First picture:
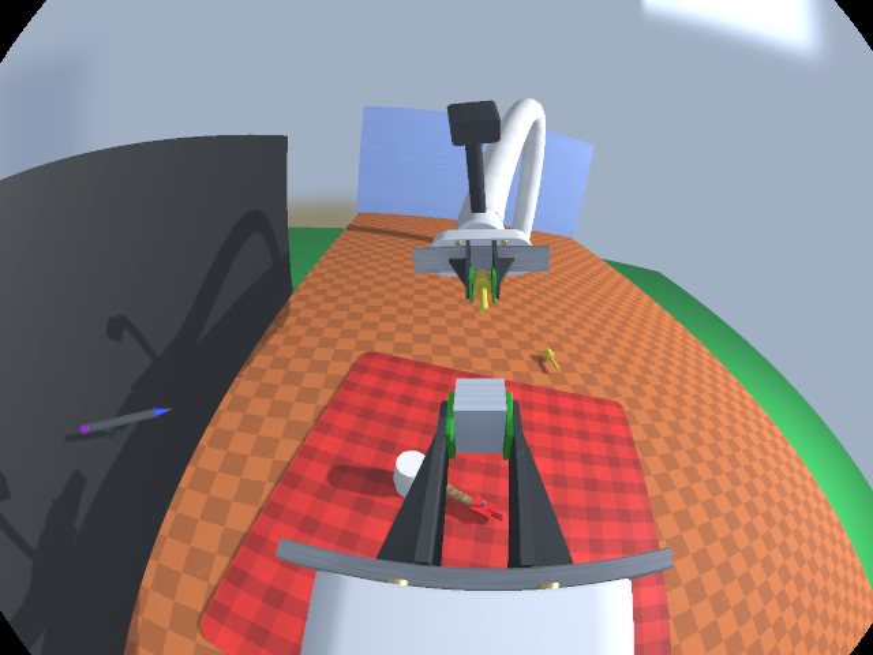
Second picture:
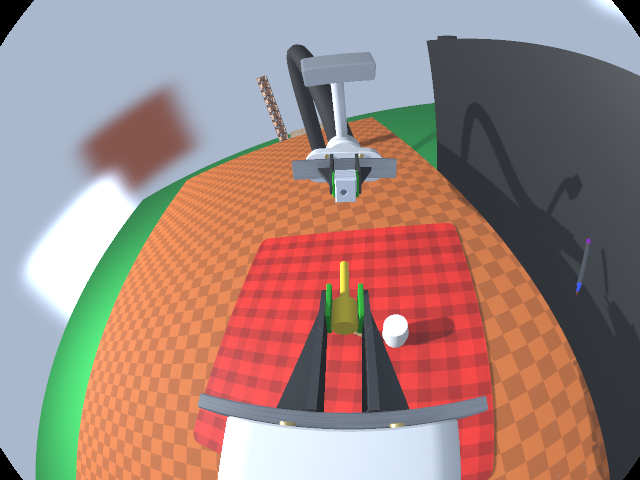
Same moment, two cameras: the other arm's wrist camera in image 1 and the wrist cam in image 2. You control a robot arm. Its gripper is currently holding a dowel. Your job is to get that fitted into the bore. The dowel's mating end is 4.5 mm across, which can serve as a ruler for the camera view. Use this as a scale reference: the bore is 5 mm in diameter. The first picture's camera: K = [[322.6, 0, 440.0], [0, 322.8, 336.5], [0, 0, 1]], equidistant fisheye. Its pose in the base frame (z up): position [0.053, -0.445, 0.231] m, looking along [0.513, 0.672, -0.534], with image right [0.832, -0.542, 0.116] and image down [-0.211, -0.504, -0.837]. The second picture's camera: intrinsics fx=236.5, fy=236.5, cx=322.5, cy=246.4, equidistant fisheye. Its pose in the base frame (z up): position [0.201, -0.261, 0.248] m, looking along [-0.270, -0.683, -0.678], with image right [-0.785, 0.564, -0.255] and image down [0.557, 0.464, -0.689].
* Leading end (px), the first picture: (483, 311)
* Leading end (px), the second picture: (344, 264)
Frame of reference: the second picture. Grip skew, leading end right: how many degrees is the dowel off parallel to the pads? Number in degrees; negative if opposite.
0
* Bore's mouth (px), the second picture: (343, 192)
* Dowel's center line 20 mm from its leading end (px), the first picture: (482, 292)
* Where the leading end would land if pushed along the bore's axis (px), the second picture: (343, 194)
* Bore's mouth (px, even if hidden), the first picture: (484, 401)
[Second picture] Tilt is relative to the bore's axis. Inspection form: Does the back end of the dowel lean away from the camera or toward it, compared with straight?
The back end leans 5° toward the camera.
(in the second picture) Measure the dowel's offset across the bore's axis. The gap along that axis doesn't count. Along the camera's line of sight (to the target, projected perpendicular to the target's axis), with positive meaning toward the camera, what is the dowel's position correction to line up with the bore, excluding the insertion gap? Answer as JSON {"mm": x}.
{"mm": 1.6}
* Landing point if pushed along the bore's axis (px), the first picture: (485, 404)
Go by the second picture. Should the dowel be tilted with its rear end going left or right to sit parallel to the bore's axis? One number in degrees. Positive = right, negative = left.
0
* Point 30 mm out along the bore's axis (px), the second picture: (344, 216)
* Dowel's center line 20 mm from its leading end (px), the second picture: (344, 293)
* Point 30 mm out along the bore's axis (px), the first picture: (483, 352)
